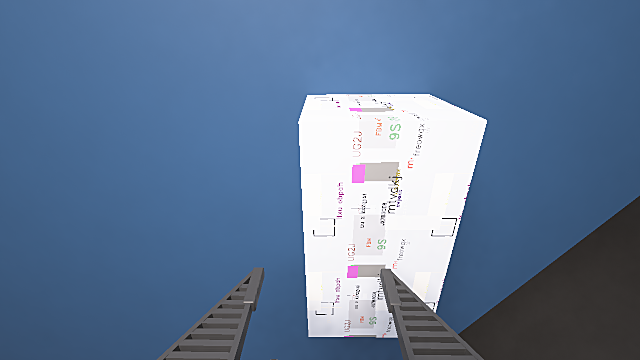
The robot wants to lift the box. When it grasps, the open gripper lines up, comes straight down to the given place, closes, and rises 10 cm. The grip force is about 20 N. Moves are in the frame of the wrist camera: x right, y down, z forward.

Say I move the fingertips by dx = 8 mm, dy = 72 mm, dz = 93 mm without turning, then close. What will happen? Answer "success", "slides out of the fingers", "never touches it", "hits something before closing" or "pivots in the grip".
never touches it

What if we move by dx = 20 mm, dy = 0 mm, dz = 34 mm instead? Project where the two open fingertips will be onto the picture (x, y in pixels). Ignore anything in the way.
(301, 256) and (397, 257)

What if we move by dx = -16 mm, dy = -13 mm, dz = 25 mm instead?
(248, 240) and (348, 241)

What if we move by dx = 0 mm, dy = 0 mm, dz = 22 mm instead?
(271, 260) and (372, 261)

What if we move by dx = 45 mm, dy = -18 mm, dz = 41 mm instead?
(334, 228) and (427, 229)

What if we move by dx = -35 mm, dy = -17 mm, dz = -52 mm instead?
(154, 272) and (324, 274)

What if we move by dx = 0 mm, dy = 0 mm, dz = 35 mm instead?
(274, 255) and (369, 256)

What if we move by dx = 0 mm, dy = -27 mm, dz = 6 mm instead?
(266, 225) and (378, 226)
